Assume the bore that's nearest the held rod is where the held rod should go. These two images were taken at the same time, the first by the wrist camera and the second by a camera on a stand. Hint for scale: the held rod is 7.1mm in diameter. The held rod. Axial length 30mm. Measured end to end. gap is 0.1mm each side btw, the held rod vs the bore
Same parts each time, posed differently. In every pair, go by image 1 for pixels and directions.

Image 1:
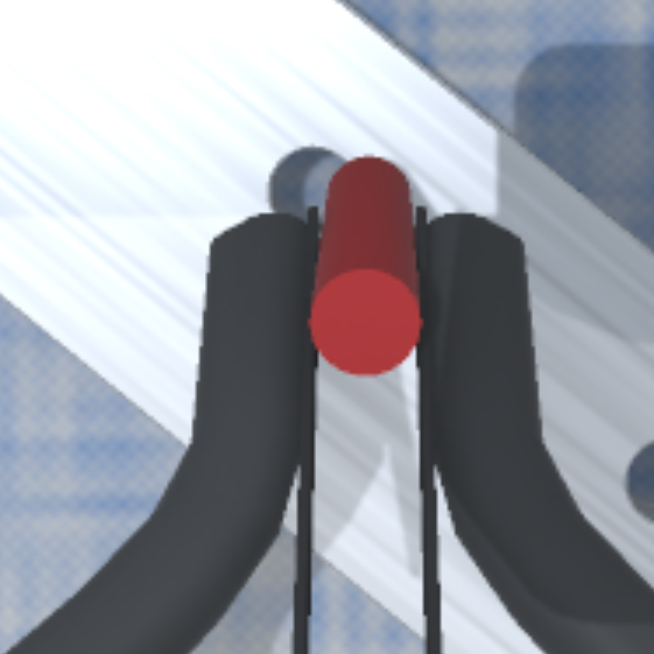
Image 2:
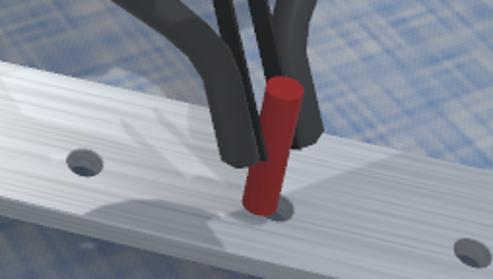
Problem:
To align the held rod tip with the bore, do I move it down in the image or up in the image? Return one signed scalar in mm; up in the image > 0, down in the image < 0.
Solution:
0
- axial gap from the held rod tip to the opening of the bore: 3 mm

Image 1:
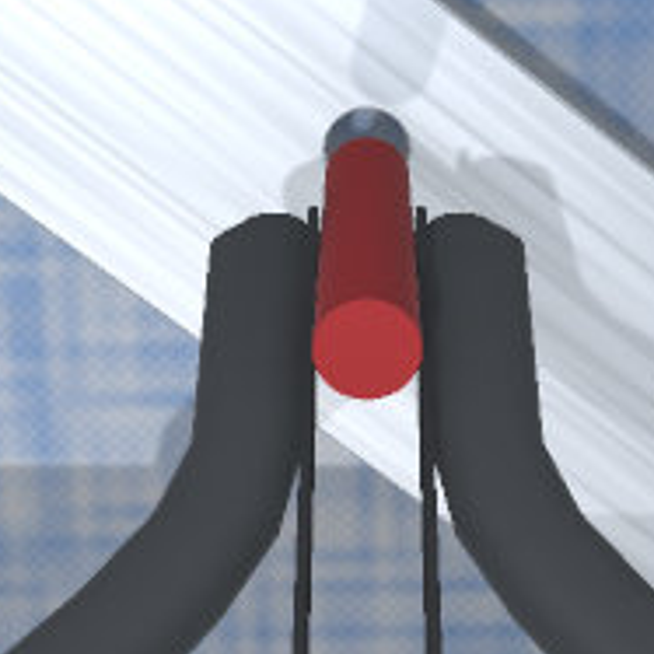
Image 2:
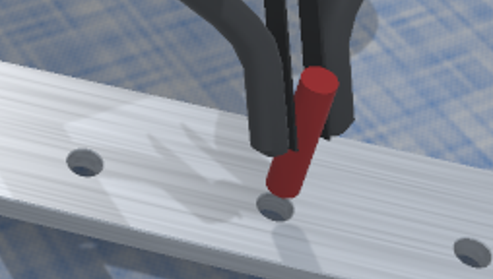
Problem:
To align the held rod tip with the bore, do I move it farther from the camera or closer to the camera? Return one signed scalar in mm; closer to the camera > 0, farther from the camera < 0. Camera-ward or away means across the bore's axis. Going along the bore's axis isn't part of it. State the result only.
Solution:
0
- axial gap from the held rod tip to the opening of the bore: 7 mm

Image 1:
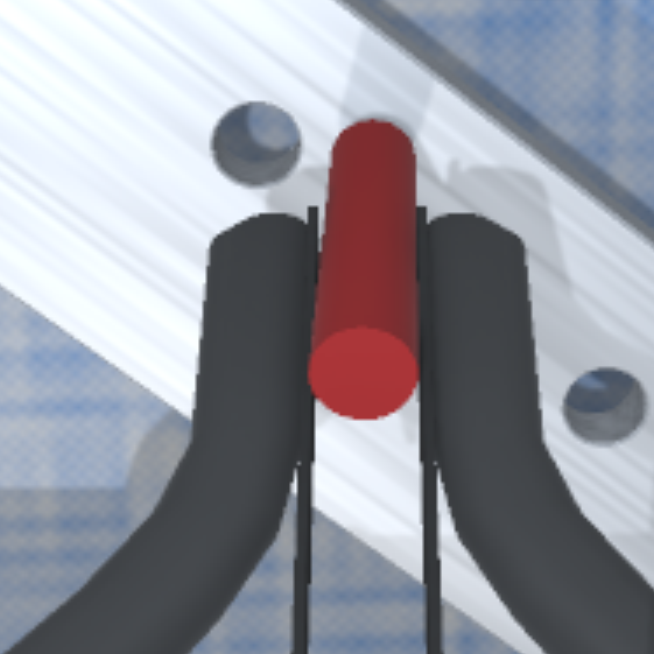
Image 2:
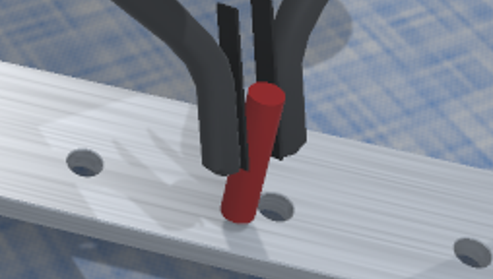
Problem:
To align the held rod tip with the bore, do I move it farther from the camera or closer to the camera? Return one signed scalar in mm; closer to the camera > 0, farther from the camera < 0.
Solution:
0
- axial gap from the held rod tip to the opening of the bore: 3 mm
